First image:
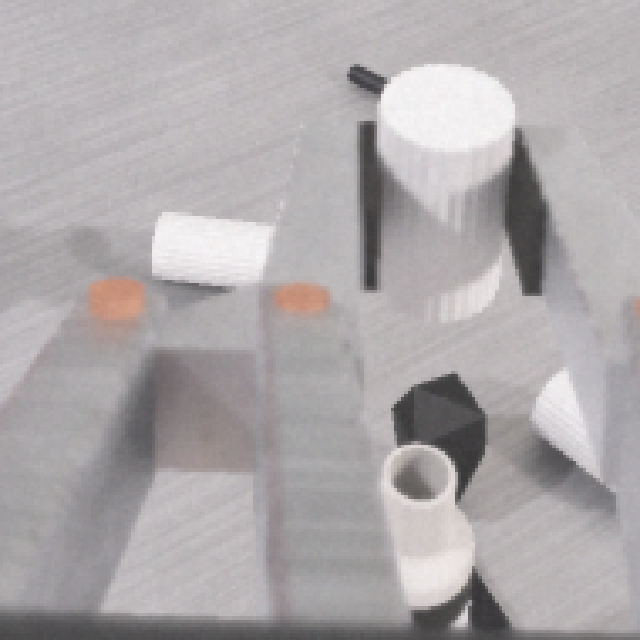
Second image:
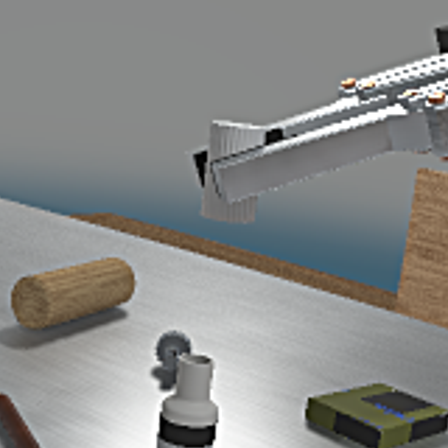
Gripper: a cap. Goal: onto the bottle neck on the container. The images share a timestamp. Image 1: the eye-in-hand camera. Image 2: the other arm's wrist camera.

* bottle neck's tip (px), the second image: [196, 359]
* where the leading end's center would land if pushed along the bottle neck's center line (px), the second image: [208, 359]
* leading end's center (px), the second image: [227, 217]
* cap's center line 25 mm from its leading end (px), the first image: [446, 114]
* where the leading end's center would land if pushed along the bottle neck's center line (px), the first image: [420, 496]
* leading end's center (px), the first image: [435, 274]
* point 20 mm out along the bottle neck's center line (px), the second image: [205, 292]
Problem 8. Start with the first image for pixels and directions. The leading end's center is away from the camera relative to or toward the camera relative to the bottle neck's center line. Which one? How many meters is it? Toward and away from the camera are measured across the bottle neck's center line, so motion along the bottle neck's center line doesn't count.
toward, 0.004 m
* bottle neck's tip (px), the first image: [419, 473]
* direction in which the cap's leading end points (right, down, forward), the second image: [-0.10, 0.95, 0.28]
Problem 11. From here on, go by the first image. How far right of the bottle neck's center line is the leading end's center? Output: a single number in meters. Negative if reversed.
0.000
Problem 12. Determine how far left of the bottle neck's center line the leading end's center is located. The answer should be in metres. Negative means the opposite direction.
0.000
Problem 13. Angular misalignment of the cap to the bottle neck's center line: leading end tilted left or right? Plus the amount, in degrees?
0°
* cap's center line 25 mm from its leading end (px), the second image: [237, 129]
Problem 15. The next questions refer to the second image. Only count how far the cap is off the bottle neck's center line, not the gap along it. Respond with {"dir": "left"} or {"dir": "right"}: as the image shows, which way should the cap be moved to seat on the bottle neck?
{"dir": "left"}
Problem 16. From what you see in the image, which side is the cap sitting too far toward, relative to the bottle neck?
The right
